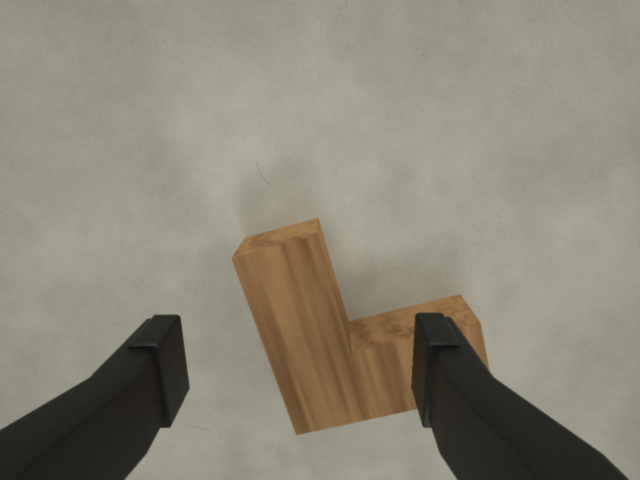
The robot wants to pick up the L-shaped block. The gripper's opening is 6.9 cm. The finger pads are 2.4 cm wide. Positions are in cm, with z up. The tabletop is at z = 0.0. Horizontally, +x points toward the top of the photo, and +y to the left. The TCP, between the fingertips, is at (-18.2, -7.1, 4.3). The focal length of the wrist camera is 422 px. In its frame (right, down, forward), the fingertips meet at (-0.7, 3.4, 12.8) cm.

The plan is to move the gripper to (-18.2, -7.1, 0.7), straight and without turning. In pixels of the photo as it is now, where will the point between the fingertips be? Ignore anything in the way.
(305, 300)

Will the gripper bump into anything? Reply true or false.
true

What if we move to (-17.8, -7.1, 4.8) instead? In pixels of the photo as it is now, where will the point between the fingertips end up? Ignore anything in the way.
(297, 348)

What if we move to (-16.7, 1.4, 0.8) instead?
(80, 261)

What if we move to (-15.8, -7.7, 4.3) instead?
(318, 278)
